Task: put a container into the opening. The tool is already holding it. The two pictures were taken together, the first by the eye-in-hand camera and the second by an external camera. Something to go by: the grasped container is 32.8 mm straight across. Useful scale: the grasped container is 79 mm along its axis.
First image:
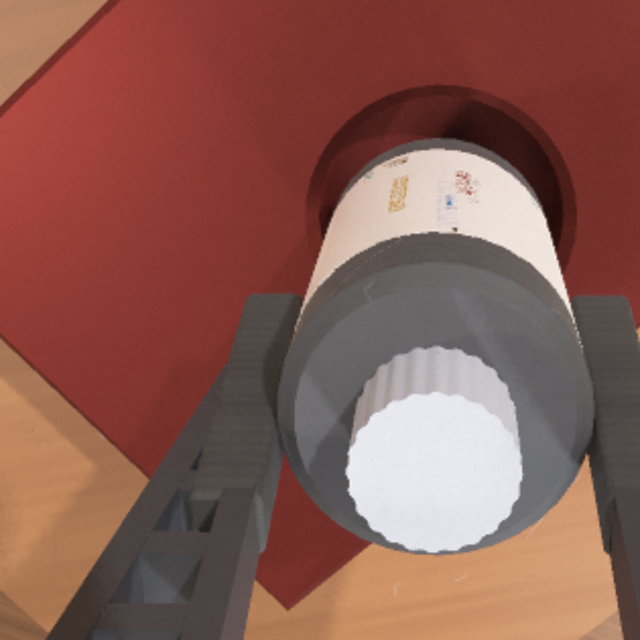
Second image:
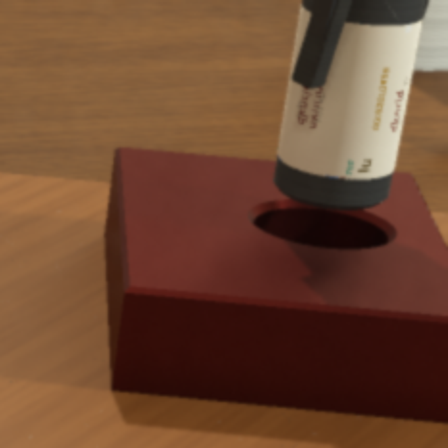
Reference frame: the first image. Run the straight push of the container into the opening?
Yes. It's lined up and straight, so slide it straight in.
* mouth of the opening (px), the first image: (441, 220)
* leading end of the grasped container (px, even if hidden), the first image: (438, 243)
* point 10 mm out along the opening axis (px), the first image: (441, 237)
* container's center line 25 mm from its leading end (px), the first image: (437, 294)
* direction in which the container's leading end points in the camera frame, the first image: [0.00, -0.30, 0.96]
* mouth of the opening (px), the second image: (322, 223)
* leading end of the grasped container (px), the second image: (329, 193)
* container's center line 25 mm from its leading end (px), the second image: (344, 109)
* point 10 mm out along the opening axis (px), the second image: (327, 191)
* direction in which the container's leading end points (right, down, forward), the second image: [-0.06, 0.90, 0.44]
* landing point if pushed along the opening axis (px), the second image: (324, 224)
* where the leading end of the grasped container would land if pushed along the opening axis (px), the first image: (439, 226)
